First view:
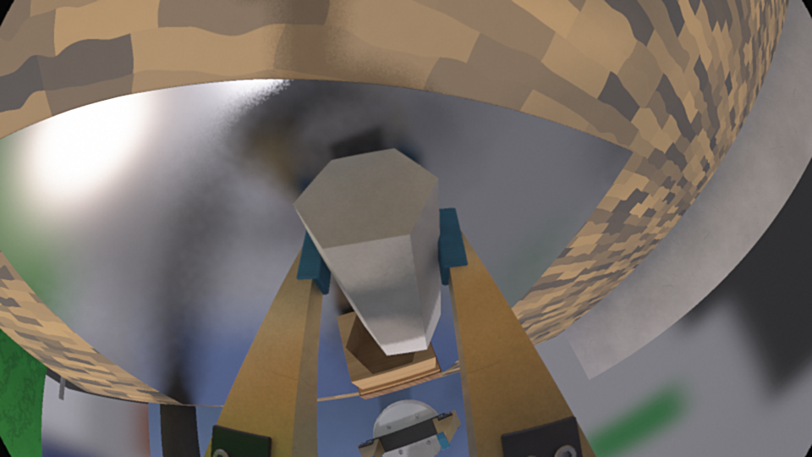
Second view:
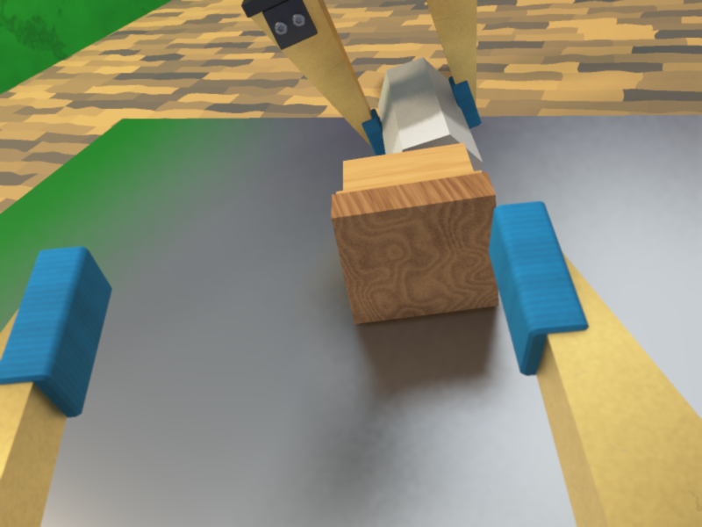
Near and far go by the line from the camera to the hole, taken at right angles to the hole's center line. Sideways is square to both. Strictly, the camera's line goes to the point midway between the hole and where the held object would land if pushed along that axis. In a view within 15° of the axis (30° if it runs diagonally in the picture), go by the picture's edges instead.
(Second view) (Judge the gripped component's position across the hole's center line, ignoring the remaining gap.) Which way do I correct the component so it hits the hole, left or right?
left
